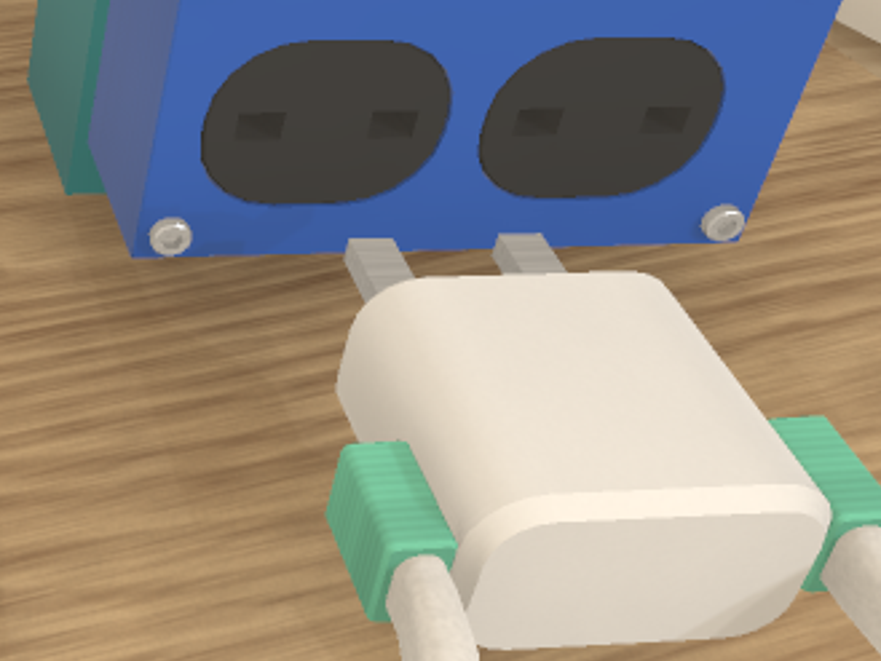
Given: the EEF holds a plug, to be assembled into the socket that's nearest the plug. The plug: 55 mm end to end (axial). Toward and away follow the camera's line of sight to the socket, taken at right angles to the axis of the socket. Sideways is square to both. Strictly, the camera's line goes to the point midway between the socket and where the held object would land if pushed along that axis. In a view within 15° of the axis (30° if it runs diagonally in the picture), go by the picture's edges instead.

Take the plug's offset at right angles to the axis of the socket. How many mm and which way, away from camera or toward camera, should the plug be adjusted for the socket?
3.9 mm toward the camera.
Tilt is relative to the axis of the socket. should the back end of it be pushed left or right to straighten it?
right
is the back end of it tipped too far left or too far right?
left
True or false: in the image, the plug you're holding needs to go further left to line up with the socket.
True
